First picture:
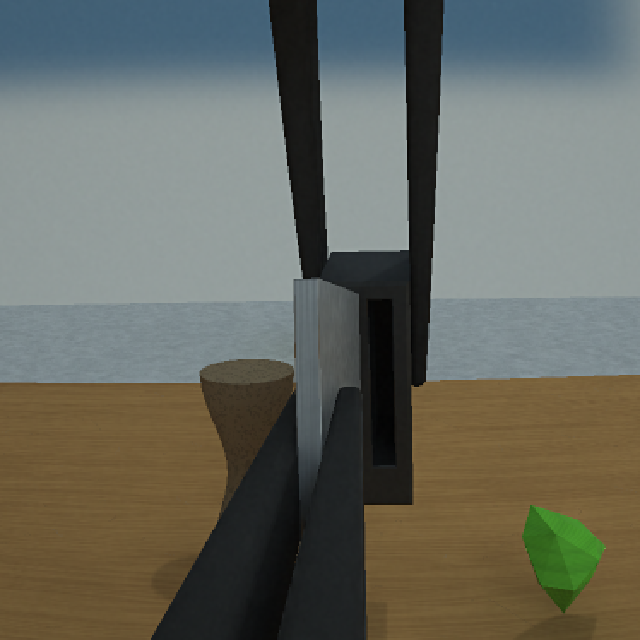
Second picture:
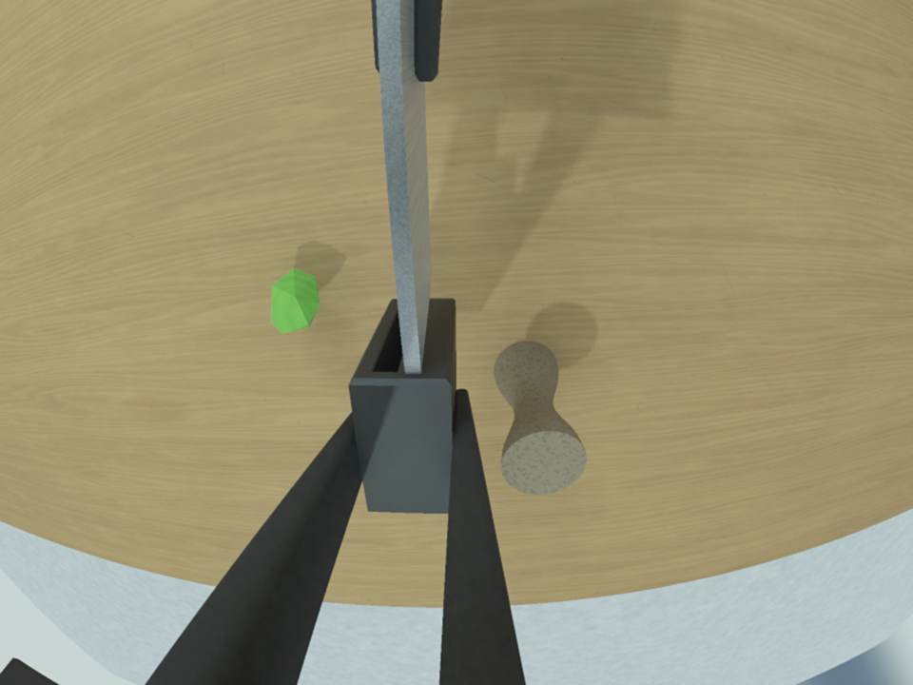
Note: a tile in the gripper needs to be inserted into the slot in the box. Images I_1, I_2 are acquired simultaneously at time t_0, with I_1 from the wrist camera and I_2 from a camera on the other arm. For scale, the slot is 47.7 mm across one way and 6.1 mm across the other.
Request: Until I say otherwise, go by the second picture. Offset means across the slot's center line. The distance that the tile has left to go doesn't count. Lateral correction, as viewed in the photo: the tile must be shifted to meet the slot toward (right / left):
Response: Left
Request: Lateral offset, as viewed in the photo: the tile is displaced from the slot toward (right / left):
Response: Right
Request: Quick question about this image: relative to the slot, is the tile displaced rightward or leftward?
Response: It's displaced rightward.
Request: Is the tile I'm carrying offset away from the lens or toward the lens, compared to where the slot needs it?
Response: It's offset toward the lens.
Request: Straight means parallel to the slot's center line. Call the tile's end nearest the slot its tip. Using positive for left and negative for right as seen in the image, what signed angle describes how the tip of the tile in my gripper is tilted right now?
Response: -2°
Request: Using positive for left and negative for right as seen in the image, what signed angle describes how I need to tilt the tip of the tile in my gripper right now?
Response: 2°
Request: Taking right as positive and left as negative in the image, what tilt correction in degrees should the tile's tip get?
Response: -2°
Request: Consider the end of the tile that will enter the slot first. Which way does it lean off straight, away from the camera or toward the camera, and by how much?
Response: Away from the camera, 16°
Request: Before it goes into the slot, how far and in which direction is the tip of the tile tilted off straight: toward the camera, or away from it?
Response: 16° away from the camera
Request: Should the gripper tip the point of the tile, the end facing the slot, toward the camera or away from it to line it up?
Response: Toward the camera
